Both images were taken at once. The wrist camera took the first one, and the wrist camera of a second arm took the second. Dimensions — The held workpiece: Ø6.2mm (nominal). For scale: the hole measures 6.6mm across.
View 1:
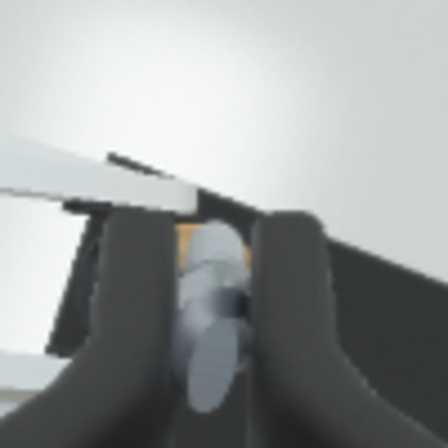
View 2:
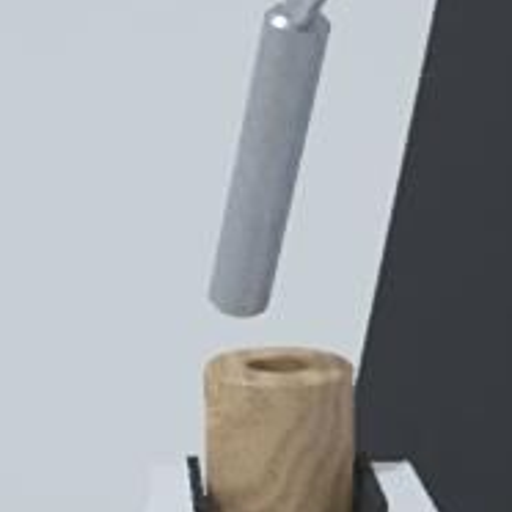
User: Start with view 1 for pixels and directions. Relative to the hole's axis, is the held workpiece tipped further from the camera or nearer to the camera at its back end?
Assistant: nearer
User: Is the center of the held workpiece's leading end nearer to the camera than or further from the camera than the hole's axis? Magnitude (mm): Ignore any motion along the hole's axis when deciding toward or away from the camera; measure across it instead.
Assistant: nearer, 0.2 mm
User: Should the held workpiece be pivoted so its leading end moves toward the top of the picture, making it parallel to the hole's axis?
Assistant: no
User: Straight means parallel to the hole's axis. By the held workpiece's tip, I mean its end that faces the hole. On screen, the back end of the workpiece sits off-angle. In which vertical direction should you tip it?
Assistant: Up
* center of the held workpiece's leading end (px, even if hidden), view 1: (214, 249)
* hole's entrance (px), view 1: (199, 290)
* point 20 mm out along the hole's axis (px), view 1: (262, 290)
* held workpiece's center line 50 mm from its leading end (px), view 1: (213, 318)
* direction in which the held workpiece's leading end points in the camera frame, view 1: [0.00, -0.13, 0.99]
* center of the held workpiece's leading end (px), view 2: (236, 305)
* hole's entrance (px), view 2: (279, 363)
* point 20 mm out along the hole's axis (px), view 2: (279, 168)
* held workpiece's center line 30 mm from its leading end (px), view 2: (296, 26)
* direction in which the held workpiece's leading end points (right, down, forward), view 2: [-0.16, 0.84, 0.52]
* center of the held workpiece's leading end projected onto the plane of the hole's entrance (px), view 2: (237, 366)
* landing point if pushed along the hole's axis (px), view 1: (196, 251)
